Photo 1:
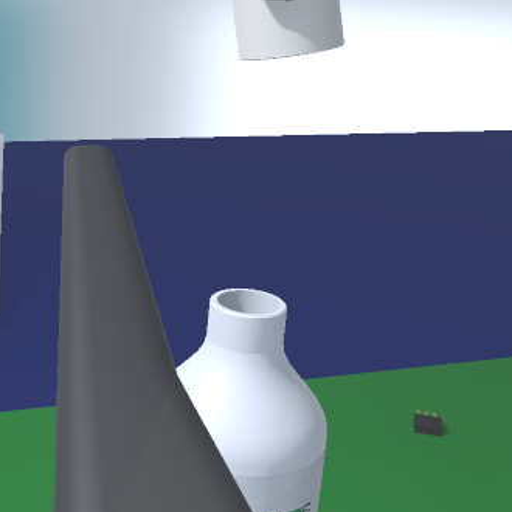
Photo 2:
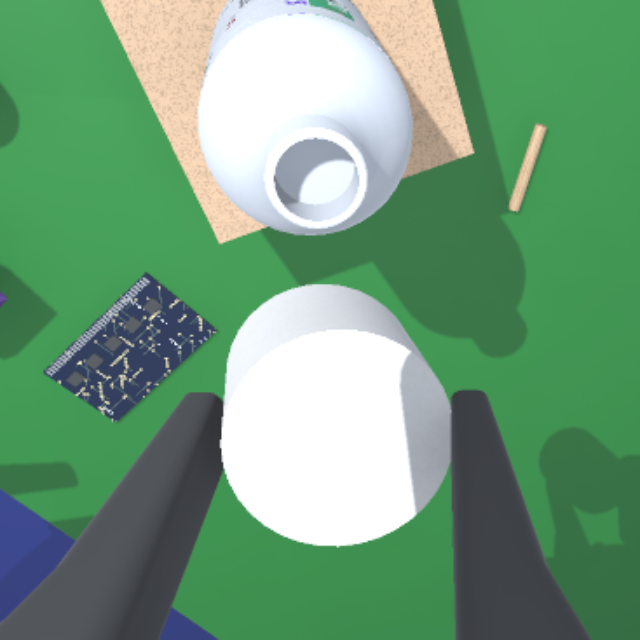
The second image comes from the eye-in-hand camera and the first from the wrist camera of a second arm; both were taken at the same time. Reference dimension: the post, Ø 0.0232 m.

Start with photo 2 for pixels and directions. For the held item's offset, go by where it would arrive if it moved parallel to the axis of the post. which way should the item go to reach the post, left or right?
right

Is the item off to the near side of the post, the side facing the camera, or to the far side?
far

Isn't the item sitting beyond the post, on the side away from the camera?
Yes

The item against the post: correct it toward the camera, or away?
toward the camera

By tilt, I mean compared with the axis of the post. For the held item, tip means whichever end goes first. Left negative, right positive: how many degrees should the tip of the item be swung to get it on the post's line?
3°

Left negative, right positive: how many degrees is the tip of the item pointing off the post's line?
-3°

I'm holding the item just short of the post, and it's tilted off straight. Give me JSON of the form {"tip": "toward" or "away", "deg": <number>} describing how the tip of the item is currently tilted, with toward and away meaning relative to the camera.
{"tip": "away", "deg": 13}

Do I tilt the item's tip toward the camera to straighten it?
Yes.

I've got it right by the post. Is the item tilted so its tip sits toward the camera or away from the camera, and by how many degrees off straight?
Tip away from the camera, 13°
